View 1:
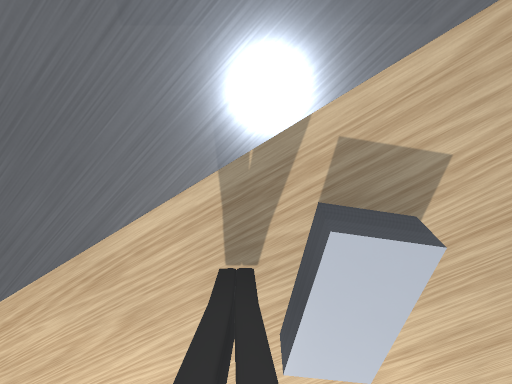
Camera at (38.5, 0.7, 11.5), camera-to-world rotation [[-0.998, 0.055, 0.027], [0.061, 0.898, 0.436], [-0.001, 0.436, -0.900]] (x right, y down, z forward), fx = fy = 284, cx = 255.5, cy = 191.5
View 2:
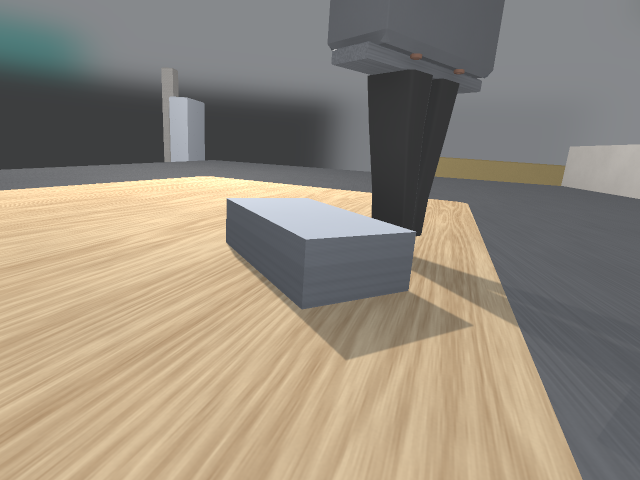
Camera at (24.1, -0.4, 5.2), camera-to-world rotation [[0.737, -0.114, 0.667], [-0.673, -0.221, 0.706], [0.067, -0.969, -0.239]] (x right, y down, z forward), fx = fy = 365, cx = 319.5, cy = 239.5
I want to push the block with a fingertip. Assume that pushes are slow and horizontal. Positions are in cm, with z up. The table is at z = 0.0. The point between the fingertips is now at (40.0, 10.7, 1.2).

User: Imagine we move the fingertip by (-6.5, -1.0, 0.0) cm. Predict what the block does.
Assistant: It slides, and turns clockwise by about 40° (seen from above).
